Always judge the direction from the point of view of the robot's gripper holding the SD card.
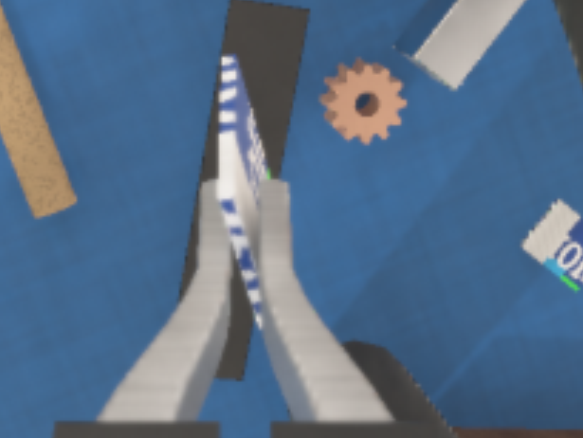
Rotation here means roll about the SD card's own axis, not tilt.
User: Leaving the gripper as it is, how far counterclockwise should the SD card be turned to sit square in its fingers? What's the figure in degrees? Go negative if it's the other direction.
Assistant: -13
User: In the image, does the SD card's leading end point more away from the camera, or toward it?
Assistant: away
